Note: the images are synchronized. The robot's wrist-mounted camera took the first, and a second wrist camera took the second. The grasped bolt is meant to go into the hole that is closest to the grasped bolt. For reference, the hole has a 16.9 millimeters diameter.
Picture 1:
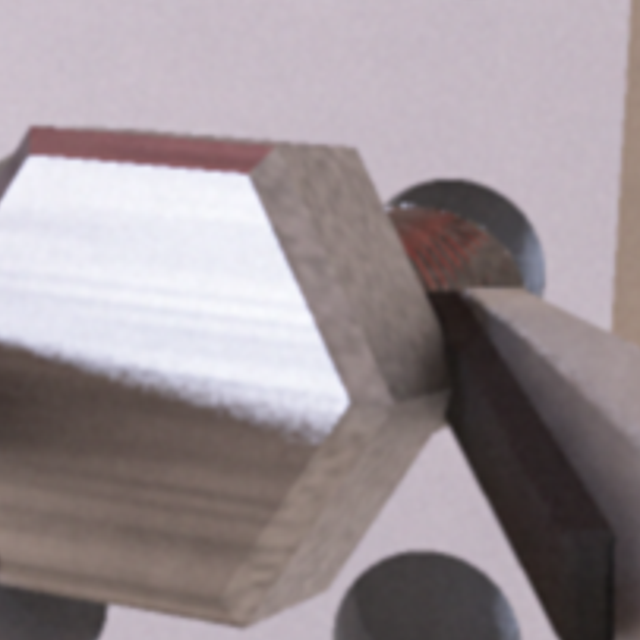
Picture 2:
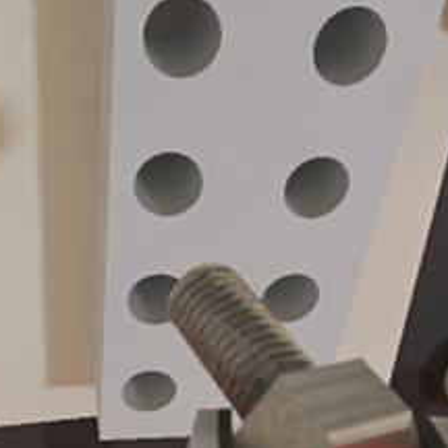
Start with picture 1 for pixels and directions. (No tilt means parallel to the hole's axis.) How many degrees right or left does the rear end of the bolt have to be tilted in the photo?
15° right.

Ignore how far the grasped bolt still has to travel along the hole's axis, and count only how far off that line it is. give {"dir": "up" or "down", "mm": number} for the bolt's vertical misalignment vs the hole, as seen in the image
{"dir": "down", "mm": 0.8}

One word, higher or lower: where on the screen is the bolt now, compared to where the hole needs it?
lower

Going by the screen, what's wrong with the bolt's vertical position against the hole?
It's low
